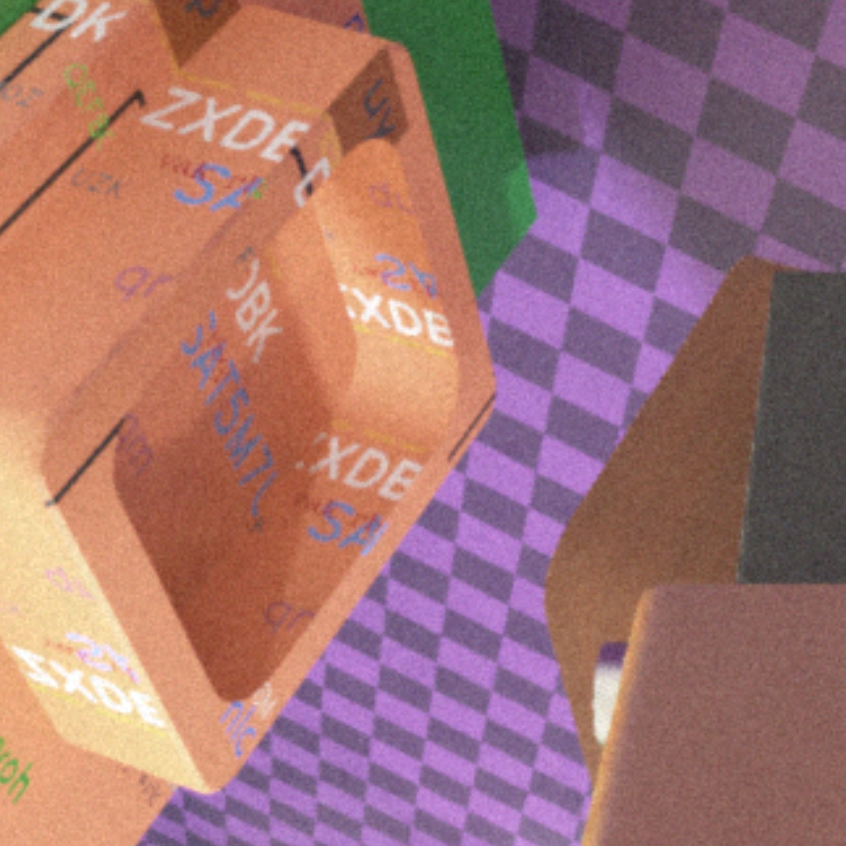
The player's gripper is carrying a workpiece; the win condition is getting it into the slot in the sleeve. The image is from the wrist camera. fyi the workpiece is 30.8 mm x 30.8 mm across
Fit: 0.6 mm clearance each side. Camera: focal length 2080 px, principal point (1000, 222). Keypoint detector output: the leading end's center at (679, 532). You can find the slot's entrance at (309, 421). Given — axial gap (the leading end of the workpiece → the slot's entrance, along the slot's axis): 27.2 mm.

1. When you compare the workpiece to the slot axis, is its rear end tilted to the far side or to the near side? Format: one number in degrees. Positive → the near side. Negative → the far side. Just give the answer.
0
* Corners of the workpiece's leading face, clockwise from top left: (755, 228), (788, 500), (603, 832), (532, 575)
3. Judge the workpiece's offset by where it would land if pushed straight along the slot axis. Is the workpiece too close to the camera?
No.
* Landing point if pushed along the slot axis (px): (342, 424)
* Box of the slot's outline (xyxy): [92, 109, 469, 730]
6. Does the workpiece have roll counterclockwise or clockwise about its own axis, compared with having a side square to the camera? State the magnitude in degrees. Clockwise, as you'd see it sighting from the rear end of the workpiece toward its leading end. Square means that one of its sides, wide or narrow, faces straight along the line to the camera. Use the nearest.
Clockwise, 32 degrees
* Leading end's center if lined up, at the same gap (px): (654, 533)
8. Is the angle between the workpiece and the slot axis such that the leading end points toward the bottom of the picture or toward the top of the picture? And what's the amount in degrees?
0 degrees
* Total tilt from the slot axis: 0 degrees
